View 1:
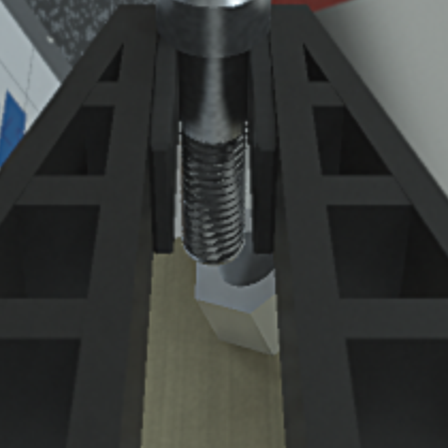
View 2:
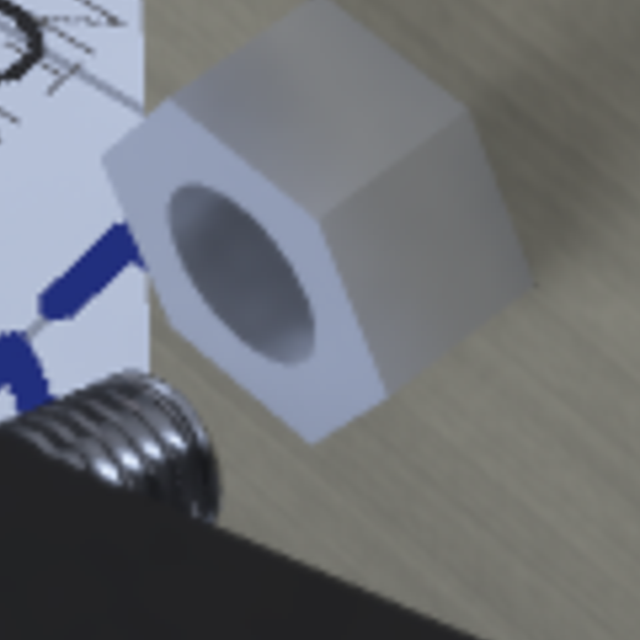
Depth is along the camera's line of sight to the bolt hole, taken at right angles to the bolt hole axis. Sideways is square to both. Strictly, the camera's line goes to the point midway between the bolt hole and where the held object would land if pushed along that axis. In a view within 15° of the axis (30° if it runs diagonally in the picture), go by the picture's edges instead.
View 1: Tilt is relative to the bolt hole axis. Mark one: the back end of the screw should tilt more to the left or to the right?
left

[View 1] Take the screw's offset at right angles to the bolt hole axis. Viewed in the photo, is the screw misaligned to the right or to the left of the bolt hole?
Left

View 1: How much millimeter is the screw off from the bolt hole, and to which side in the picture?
3.0 mm to the left

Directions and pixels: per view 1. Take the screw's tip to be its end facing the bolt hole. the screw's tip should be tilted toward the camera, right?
yes

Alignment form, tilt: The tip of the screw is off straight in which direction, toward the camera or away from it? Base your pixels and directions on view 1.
The tip is off straight by 8° away from the camera.

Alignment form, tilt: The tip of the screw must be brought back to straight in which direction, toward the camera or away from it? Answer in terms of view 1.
The tip must be brought back 8° toward the camera.

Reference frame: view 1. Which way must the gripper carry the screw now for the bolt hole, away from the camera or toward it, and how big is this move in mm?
Away from the camera, 2.7 mm.

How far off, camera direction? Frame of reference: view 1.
2.7 mm too close to the camera.

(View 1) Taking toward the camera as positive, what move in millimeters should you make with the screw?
-2.7 mm
